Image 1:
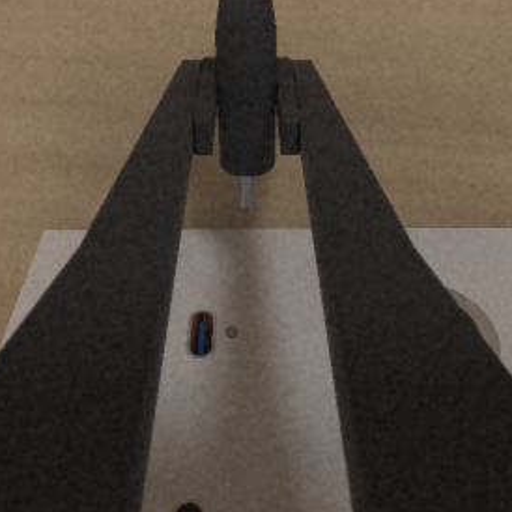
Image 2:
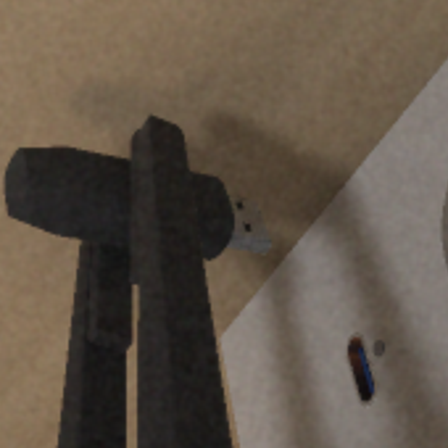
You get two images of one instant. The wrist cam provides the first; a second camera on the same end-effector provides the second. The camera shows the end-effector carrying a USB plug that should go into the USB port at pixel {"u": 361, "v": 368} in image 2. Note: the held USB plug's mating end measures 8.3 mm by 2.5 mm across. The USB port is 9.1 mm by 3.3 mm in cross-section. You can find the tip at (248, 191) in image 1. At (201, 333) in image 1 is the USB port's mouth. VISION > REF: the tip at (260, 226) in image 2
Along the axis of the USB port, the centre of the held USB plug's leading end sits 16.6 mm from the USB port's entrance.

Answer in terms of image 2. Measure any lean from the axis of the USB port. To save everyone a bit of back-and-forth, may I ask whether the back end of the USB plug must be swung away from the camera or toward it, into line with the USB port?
Away
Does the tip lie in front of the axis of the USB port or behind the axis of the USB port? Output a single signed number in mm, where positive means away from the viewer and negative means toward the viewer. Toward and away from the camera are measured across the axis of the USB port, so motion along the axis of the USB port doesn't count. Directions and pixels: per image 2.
4.1
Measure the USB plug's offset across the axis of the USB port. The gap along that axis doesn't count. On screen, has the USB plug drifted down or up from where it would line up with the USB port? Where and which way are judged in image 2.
Up
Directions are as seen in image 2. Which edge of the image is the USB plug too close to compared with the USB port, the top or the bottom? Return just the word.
top
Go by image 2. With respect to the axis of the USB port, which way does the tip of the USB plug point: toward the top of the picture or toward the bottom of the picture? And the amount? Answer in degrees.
5 deg up
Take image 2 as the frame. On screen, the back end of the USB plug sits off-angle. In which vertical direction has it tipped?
Down
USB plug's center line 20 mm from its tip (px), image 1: (246, 82)
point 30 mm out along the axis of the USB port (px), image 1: (194, 161)
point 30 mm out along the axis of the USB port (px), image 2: (155, 317)
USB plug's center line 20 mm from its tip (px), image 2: (125, 202)
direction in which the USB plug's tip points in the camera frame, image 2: [0.88, 0.25, 0.41]
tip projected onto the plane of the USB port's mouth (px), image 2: (364, 257)
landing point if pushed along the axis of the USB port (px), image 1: (248, 276)
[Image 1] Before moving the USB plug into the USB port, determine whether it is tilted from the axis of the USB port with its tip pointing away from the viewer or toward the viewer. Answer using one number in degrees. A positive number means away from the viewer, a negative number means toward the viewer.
7
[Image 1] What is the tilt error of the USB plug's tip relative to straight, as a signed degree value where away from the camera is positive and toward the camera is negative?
+7°
